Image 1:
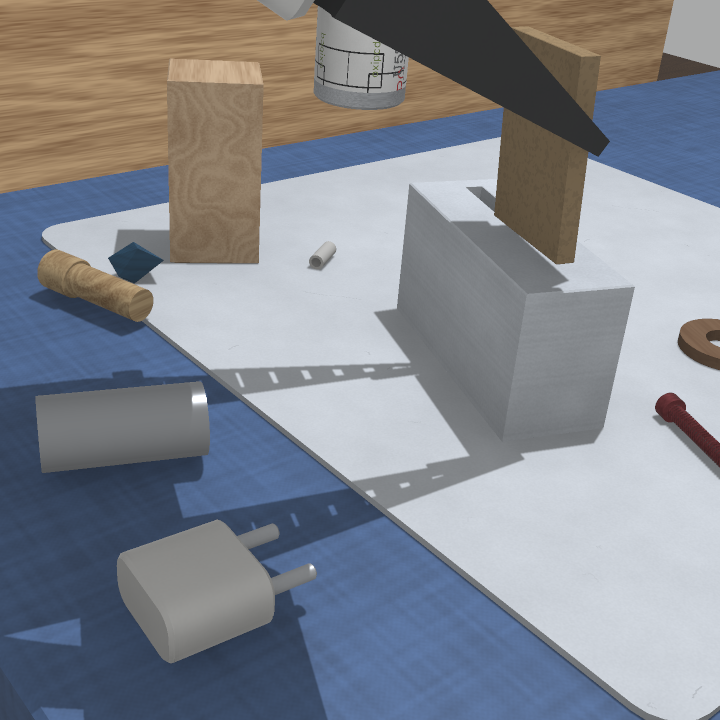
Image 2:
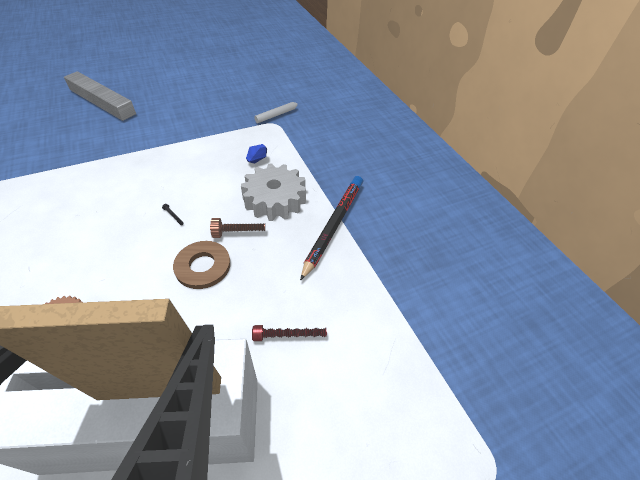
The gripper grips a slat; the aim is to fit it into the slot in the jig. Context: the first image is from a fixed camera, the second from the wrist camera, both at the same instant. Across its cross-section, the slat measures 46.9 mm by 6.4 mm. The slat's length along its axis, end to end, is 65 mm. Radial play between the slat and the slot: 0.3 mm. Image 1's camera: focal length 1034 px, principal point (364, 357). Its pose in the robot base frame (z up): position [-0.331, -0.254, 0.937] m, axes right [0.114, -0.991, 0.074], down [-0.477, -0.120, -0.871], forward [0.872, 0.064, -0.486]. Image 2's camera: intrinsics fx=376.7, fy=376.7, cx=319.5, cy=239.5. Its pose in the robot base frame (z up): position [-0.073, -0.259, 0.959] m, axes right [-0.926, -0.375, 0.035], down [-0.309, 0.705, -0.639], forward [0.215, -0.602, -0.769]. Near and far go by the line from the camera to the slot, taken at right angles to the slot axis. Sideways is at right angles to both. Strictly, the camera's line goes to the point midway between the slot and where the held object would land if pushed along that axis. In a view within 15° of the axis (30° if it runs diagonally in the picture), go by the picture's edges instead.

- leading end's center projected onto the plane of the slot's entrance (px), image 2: (163, 392)

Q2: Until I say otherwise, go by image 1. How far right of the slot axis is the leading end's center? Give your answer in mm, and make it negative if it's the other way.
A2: 12.7
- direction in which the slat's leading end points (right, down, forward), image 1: [-0.03, 0.89, 0.46]
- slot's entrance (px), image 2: (70, 379)
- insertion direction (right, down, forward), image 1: [-0.07, 0.87, 0.49]

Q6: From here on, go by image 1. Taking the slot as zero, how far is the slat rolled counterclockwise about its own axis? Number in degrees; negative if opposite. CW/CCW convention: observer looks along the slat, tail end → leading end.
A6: -1
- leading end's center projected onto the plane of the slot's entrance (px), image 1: (529, 250)
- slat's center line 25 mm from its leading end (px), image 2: (135, 367)

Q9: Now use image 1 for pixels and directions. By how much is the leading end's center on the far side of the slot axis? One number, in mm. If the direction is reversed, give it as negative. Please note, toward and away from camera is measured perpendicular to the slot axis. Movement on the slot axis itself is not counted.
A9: -37.0
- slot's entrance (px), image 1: (499, 208)
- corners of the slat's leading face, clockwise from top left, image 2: (102, 383), (221, 377), (219, 394), (97, 400)

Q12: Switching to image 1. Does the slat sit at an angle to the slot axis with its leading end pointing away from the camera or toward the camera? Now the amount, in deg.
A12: 1° toward

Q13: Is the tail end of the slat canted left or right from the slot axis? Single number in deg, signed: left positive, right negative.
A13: 3

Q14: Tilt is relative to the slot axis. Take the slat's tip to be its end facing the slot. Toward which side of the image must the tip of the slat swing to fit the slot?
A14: Left
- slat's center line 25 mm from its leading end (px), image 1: (539, 166)
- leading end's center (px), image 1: (531, 238)
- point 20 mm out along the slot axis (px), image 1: (507, 156)
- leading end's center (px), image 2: (160, 388)
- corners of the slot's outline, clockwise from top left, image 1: (465, 186), (481, 185), (537, 232), (519, 233)
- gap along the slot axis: 4.7 mm

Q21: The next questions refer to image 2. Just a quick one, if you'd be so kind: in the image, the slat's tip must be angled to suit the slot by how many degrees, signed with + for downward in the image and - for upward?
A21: +3°

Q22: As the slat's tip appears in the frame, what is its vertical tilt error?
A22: Tip tilted up

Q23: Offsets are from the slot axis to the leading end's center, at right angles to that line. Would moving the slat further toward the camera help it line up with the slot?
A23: No
